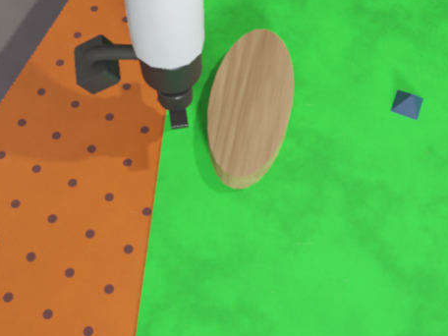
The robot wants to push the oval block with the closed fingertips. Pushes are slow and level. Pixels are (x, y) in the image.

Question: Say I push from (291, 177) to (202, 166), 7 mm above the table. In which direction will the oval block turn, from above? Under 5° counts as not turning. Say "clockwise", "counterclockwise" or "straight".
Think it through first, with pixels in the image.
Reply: In the image, it goes mostly left.
The center of mass is at (250, 105).
The push's line passes below the center of mass.
Pushing left, below the center of mass, turns it clockwise.
Answer: clockwise
